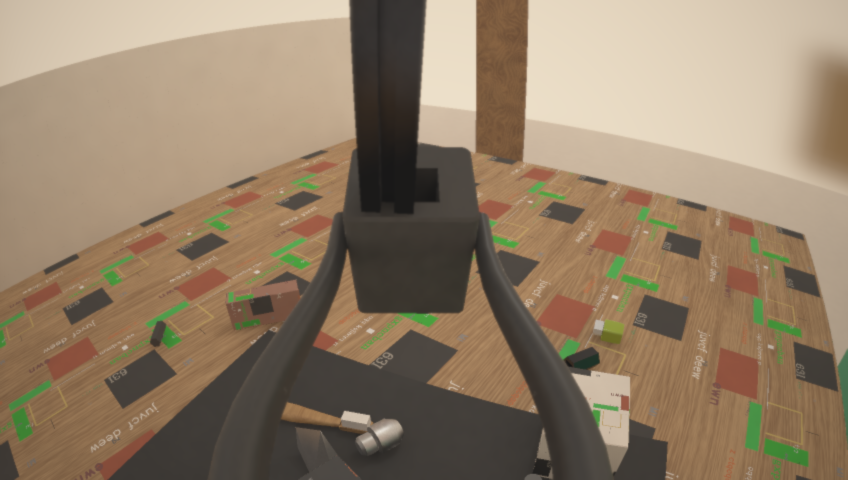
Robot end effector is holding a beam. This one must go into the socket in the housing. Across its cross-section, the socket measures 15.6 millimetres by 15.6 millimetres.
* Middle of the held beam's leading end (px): [389, 194]
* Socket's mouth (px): [413, 184]
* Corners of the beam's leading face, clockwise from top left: [366, 175], [415, 177], [413, 214], [361, 212]
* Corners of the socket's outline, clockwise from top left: [388, 167], [437, 168], [439, 202], [386, 202]
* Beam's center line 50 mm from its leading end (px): [389, 40]
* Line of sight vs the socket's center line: 48°
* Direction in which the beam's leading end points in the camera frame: [-0.05, 0.61, 0.79]
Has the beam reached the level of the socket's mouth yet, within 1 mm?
Yes
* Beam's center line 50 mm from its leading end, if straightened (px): [383, 35]
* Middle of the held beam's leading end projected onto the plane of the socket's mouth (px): [389, 195]
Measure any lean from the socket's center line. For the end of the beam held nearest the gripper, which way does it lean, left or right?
right
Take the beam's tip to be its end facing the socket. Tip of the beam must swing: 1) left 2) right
2
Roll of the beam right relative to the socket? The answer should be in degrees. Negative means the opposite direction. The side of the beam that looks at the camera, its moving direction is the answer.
-2
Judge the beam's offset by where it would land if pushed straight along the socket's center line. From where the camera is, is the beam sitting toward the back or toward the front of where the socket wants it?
front
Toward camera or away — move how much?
4.8 mm away from the camera.
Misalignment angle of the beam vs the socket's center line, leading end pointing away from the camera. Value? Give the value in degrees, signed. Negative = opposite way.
3
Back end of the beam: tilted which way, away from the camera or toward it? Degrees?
Toward the camera, 3°
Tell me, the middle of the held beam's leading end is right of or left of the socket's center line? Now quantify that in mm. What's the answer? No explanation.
Left, 7.2 mm
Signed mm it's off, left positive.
7.2 mm
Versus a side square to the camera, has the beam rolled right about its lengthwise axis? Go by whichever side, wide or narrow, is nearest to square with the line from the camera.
No
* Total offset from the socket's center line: 8.7 mm
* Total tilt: 3°
